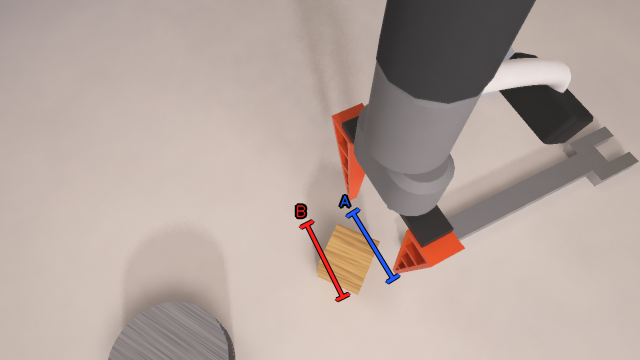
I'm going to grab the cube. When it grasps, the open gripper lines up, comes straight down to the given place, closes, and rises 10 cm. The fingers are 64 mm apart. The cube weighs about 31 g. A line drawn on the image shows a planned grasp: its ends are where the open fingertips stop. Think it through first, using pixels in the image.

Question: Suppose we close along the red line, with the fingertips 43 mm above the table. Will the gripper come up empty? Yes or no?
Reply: Open fingertips: [306, 224] and [342, 297]
Way in: clear.
Between the pads: nothing. They close 5 mm short of it.
Answer: Yes
